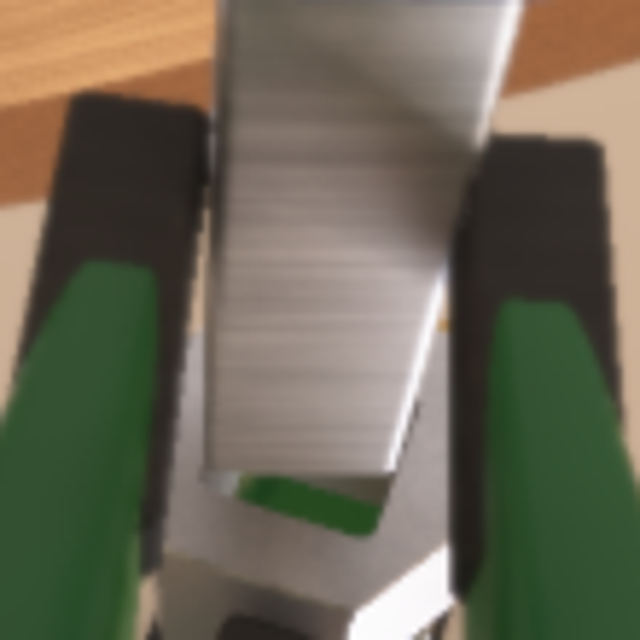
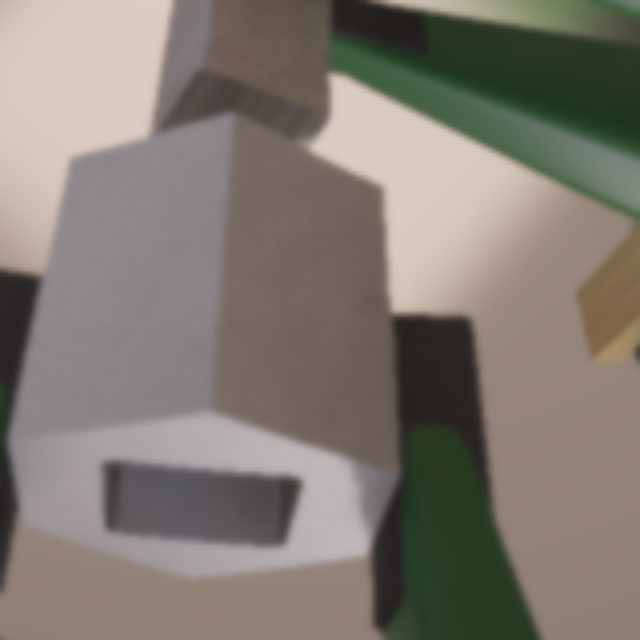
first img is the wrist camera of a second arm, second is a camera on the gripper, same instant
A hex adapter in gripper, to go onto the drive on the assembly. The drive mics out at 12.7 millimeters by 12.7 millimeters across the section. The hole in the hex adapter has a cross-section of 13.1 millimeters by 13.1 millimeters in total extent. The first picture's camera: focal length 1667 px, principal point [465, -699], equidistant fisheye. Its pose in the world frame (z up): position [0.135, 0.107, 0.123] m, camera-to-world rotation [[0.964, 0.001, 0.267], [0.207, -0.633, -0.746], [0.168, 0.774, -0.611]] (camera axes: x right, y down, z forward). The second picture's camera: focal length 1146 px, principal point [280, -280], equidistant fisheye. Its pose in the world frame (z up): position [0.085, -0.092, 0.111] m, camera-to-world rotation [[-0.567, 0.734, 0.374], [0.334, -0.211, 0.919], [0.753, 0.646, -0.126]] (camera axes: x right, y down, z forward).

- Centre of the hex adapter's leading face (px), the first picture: [311, 439]
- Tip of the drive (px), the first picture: [297, 391]
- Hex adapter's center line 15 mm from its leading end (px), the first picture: [300, 507]
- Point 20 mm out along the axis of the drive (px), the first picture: [283, 488]
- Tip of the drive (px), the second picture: [236, 136]
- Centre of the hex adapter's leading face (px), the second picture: [221, 226]
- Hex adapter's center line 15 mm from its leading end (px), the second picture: [209, 378]
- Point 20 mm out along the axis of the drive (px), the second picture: [220, 322]
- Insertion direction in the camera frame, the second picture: [0.03, -0.43, 0.90]
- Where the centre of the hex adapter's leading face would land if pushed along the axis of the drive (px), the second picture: [229, 147]
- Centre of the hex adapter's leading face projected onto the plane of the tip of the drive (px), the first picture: [320, 391]
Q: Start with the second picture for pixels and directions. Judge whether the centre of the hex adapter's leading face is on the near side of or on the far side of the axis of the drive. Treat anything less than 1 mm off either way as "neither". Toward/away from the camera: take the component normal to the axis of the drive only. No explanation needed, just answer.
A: Far side
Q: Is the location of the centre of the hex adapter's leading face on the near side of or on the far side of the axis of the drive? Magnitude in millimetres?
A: 1.4 mm to the far side
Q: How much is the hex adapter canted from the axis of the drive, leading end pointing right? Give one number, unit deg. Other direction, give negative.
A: -1
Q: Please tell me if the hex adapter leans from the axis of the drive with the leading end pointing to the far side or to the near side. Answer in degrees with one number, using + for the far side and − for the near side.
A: 0
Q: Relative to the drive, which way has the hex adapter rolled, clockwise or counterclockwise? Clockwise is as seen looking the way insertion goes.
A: Counterclockwise
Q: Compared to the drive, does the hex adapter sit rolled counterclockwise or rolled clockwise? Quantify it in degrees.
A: 21 degrees counterclockwise
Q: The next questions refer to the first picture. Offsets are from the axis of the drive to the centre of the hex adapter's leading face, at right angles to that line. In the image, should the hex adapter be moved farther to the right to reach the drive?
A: No
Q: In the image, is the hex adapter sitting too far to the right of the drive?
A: Yes
